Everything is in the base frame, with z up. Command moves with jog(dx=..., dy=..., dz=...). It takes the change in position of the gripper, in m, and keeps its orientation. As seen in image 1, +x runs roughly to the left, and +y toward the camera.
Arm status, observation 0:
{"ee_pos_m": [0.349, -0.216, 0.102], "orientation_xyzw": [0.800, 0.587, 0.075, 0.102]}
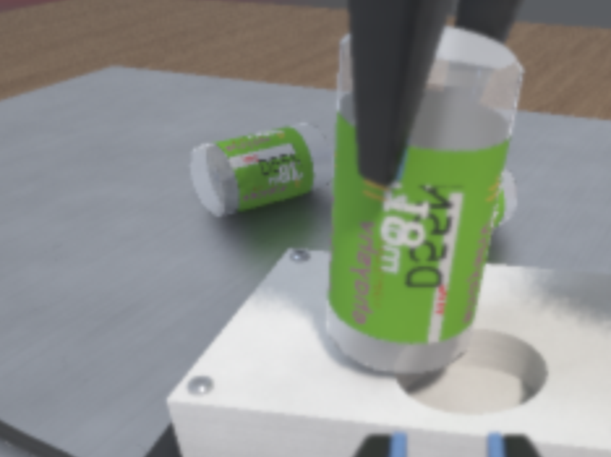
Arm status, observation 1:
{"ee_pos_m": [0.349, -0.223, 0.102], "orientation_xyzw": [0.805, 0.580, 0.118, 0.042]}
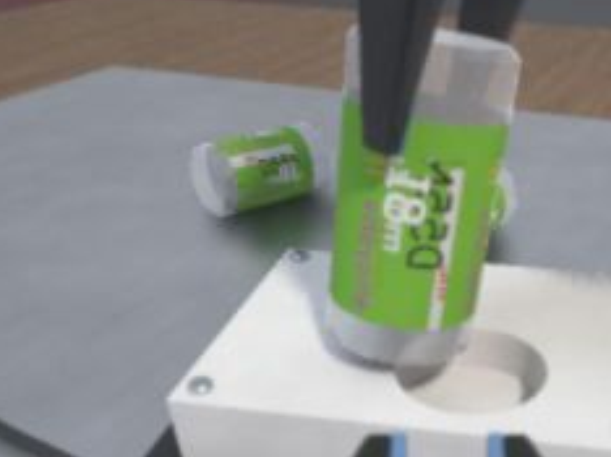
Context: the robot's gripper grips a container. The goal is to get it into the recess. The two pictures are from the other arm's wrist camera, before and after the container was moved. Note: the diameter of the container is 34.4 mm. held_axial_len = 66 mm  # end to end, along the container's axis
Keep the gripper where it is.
jog(dx=0.000, dy=0.000, dz=0.000)
